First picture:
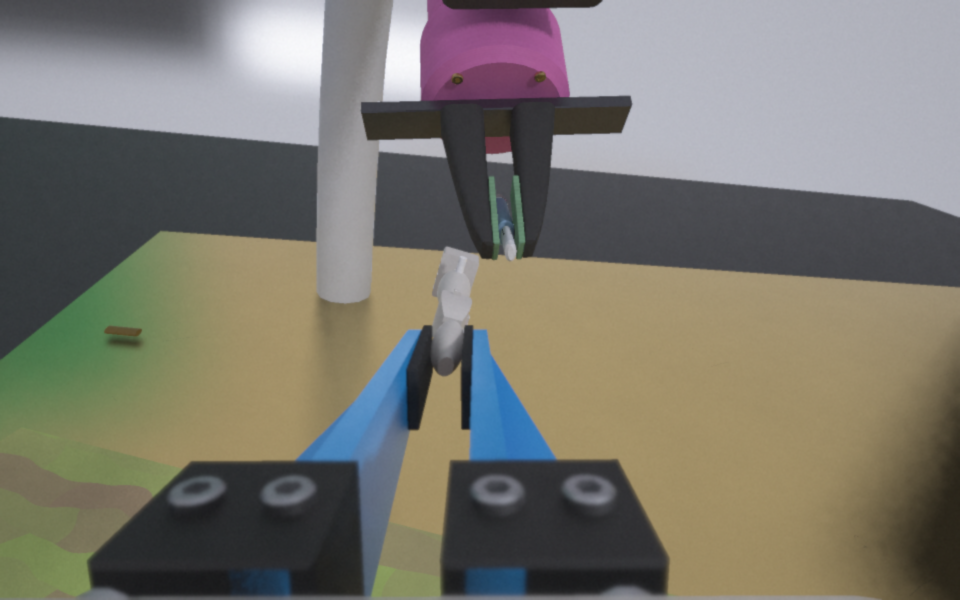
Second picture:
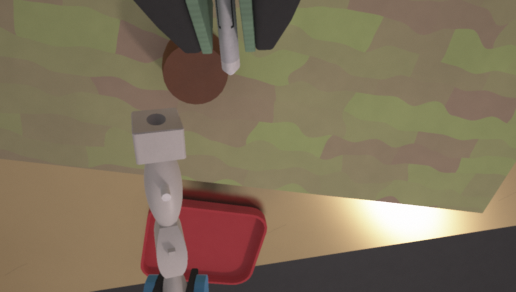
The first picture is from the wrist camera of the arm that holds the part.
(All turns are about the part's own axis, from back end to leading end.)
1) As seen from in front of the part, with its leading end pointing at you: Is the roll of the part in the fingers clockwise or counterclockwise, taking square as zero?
Counterclockwise

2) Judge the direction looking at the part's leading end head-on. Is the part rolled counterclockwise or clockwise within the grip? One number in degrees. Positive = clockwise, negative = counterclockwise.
-17

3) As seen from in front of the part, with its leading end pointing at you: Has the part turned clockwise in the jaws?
No

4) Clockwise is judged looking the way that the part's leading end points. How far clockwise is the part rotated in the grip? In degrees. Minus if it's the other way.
17
